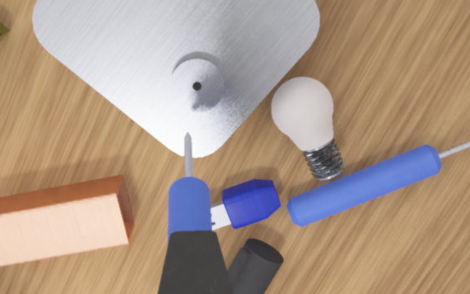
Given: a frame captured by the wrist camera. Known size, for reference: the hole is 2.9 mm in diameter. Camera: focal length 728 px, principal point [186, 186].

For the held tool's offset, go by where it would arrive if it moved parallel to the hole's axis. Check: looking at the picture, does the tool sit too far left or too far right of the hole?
Too far left
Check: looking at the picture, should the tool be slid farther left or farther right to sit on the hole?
Farther right
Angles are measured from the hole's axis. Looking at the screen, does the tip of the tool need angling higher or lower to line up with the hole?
Lower
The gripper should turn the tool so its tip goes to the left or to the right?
So the tip goes to the right.
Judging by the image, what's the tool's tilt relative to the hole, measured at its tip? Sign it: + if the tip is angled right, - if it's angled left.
-2.9°
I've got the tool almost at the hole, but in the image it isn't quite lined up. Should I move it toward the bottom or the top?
top
